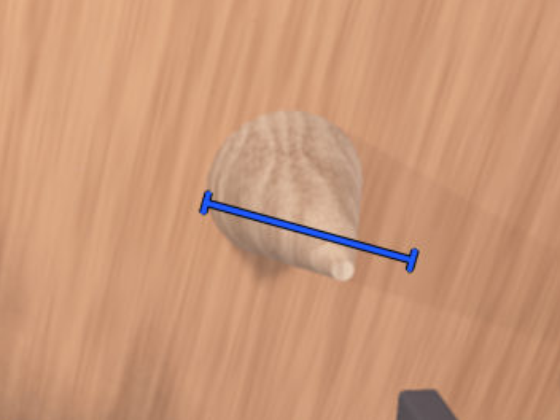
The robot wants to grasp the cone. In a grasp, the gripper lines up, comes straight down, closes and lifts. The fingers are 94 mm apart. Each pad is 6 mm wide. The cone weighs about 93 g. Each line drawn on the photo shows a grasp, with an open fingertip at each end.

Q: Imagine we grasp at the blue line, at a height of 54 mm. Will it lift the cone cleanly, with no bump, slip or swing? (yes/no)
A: yes
